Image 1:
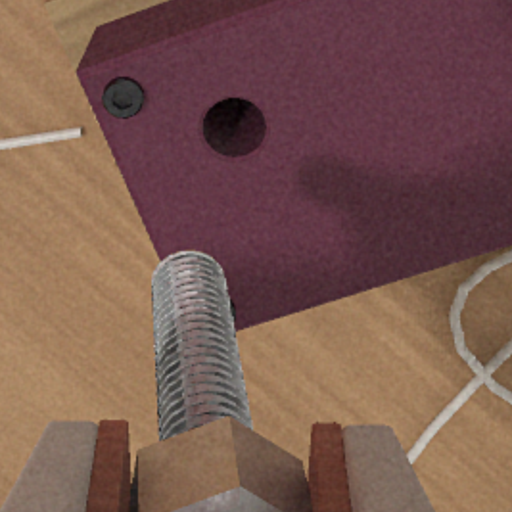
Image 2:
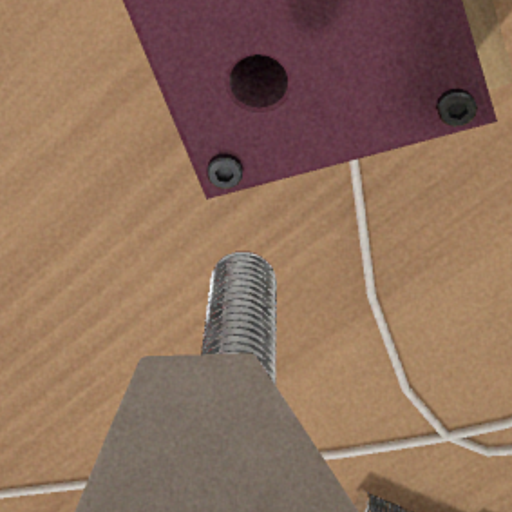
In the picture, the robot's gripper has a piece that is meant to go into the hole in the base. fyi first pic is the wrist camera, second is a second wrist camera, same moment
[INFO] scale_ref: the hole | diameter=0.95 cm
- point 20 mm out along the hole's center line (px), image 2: [255, 145]
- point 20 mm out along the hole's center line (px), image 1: [235, 189]
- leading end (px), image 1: [188, 281]
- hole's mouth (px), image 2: [258, 83]
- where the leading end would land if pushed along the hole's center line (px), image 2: [254, 111]
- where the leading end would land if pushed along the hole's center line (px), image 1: [200, 125]
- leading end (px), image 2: [243, 278]
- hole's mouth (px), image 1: [234, 129]
